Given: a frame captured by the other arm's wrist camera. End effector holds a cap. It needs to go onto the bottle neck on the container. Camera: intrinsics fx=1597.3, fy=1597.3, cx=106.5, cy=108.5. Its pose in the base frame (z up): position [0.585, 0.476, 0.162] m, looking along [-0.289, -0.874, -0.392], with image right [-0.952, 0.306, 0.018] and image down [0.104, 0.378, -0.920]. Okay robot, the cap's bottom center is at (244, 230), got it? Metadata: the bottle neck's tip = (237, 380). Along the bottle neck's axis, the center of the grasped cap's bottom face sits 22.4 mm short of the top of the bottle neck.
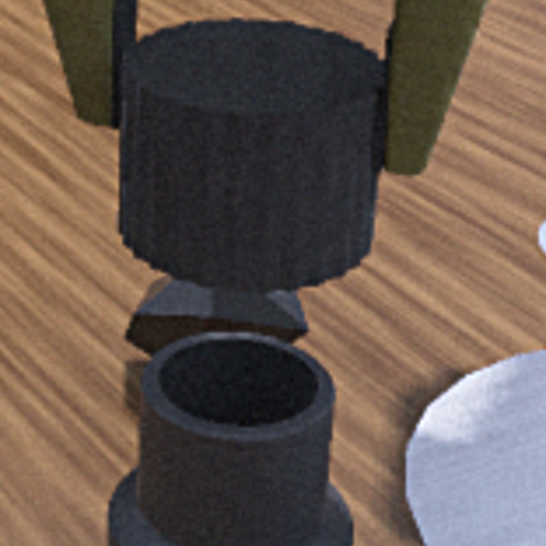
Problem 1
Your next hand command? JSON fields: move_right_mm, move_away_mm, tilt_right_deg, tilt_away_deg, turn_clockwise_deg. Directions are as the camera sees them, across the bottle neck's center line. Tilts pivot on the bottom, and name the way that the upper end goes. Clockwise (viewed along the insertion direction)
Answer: {"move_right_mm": 0.3, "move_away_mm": -0.4, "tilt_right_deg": 0, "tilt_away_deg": 0, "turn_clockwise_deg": 0}

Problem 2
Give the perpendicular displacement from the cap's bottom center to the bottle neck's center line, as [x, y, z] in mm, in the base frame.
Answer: [-0.1, 0.5, 0.0]

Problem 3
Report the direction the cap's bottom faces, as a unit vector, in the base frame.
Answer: [0.00, 0.00, -1.00]

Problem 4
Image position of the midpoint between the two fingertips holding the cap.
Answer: (249, 141)

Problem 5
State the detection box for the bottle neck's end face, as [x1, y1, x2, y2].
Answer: [144, 332, 331, 434]

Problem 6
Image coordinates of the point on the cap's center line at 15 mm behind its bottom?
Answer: (250, 123)

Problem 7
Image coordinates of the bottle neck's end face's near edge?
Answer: (234, 434)

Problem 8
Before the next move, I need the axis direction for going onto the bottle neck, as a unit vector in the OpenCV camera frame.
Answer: [-0.02, 0.92, 0.39]

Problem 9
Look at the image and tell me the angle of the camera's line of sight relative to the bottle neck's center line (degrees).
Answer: 57

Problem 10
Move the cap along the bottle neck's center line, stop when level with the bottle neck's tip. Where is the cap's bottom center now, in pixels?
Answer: (236, 378)

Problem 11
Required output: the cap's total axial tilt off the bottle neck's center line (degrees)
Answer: 0
